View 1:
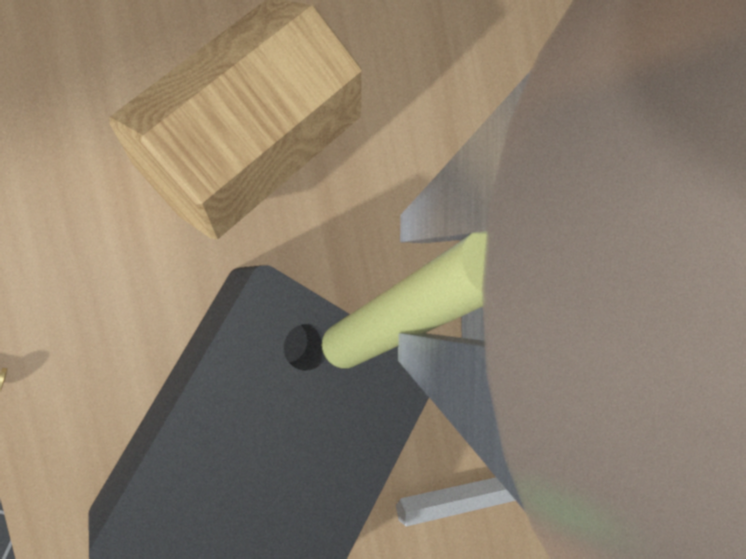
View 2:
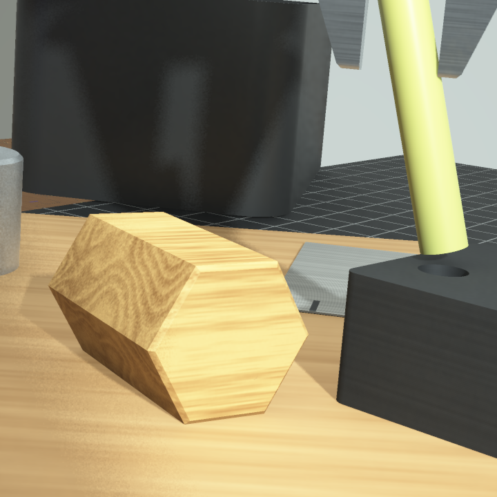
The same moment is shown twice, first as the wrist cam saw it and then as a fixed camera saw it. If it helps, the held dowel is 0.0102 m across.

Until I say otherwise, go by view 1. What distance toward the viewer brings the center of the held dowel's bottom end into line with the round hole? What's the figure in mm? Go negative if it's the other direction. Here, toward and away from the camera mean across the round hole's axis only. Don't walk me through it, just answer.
7.5

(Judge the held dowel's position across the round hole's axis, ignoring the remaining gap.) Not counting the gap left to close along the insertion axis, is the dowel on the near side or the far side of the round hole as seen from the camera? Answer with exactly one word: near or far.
far

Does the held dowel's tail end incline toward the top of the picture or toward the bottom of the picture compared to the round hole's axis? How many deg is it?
Up, 15°

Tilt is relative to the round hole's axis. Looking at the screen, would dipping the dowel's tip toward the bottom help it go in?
No
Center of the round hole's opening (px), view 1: x=306, y=347
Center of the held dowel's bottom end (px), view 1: x=344, y=345
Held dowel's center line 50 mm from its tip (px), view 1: x=446, y=288
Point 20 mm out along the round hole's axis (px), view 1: x=335, y=356
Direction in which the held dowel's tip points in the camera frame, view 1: [-0.37, 0.27, 0.89]
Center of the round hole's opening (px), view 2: x=443, y=270
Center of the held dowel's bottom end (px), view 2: x=444, y=248
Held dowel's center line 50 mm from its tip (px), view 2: x=405, y=11
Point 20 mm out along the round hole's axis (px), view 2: x=454, y=174
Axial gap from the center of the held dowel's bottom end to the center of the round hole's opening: 2.9 mm
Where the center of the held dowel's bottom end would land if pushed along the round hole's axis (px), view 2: x=442, y=262
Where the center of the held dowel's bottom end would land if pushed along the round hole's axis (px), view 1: x=339, y=344

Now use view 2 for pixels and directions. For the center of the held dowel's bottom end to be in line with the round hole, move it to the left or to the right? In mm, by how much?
Right, 0.4 mm

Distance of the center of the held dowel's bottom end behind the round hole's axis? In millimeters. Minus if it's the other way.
7.9

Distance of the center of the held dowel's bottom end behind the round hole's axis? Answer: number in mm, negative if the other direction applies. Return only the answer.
7.9
